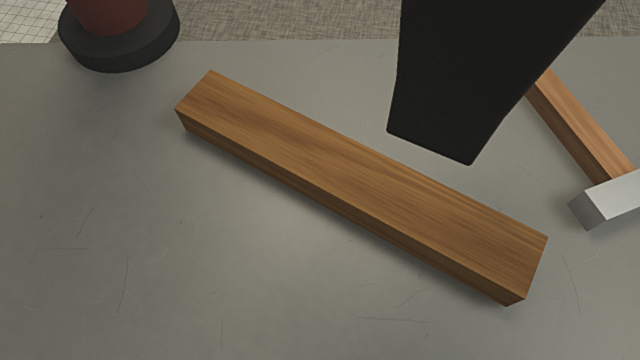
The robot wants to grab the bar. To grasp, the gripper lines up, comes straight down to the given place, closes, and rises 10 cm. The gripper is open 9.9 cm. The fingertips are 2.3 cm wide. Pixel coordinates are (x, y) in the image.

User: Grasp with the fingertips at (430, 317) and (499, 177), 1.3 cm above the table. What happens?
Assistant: It's held firmly, and lifts cleanly.
